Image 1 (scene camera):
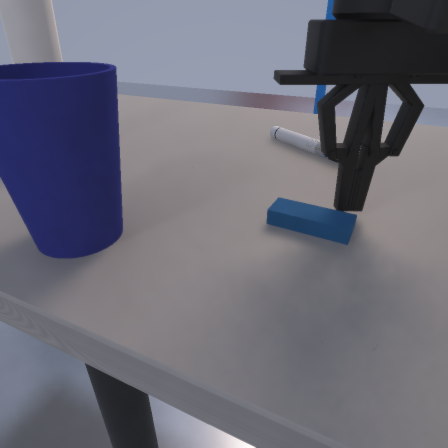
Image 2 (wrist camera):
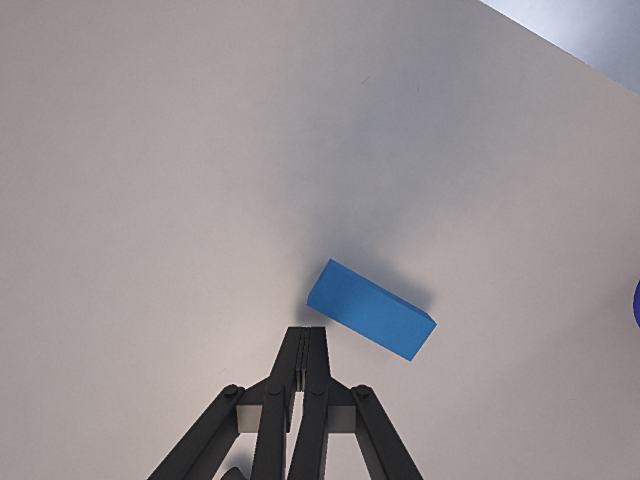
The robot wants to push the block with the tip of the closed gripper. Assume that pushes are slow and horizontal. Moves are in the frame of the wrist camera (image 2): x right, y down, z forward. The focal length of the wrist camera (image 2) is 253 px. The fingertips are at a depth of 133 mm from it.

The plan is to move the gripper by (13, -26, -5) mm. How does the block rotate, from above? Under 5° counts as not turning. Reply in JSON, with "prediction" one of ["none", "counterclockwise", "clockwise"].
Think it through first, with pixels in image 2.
The push goes from (306, 335) to (331, 288).
In image 2, it goes mostly up.
The center of mass is at (369, 309).
The push's line passes left of the center of mass.
Pushing up, left of the center of mass, turns it clockwise.
Answer: {"prediction": "clockwise"}

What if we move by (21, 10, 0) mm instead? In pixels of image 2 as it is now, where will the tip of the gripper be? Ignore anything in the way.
(346, 354)

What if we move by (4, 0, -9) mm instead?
(313, 342)

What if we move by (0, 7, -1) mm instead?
(306, 348)
